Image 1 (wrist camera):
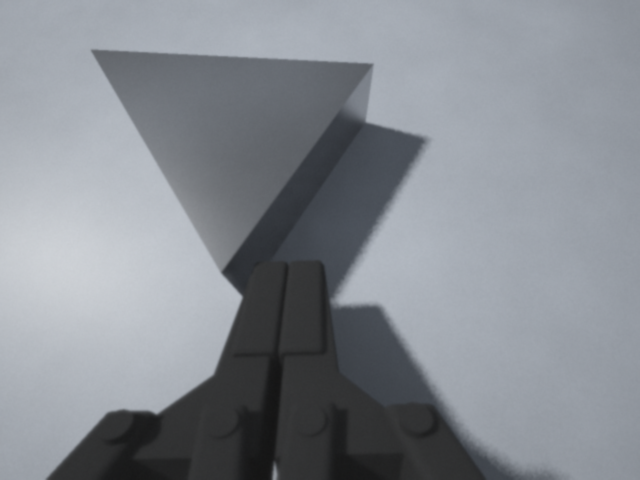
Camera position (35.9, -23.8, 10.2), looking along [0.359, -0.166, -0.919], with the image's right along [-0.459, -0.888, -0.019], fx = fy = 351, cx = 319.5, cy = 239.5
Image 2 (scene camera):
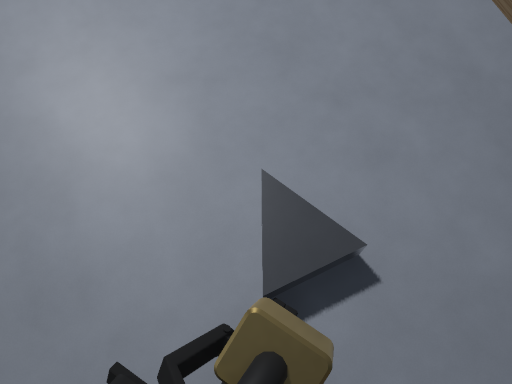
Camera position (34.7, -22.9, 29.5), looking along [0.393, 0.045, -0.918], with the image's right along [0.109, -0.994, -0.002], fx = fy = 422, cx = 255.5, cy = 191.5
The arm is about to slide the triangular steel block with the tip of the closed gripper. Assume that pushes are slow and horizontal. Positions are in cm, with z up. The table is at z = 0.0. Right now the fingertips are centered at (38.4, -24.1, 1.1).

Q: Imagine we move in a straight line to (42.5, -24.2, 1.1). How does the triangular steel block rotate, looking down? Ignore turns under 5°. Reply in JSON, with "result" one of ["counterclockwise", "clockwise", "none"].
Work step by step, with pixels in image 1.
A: The push goes from (291, 293) to (239, 176).
In image 1, it goes mostly up.
The center of mass is at (237, 143).
The push's line passes left of the center of mass.
Pushing up, left of the center of mass, turns it clockwise.
Answer: {"result": "clockwise"}

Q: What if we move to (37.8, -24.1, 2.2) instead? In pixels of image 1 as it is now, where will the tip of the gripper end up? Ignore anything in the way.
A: (298, 305)

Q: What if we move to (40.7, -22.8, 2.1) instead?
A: (205, 230)

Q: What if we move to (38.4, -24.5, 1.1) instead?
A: (306, 286)

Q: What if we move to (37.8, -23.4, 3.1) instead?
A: (266, 308)
